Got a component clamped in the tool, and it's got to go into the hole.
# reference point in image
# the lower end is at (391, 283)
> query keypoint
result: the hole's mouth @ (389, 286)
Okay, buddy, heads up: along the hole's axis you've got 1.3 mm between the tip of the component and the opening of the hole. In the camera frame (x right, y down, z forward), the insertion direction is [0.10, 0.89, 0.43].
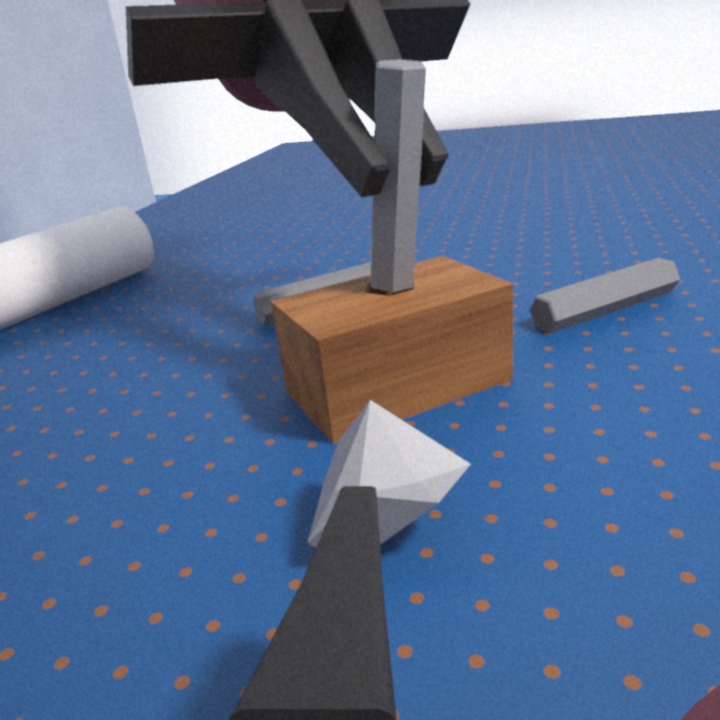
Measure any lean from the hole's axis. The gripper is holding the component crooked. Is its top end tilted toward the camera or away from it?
toward
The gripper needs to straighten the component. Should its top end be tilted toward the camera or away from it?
away
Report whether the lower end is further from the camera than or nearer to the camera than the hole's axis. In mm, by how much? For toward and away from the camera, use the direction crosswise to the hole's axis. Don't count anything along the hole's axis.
1.2 mm nearer
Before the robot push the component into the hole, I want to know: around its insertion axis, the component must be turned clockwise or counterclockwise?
Clockwise
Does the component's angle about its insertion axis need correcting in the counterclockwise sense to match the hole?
No.
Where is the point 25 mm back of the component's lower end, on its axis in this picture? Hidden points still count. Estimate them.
(394, 212)
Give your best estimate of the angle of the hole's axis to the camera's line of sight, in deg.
70
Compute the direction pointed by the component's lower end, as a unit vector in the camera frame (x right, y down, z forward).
[-0.02, 0.85, 0.53]
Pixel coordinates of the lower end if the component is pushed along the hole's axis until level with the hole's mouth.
(391, 287)
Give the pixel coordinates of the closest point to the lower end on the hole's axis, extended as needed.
(389, 282)
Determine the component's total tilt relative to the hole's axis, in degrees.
9
